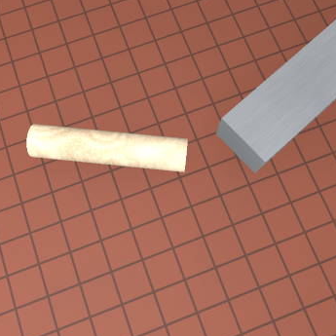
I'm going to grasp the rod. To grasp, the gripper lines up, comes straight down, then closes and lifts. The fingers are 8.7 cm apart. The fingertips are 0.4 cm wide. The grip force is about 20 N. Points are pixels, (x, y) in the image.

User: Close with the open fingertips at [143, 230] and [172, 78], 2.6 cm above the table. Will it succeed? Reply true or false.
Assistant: false
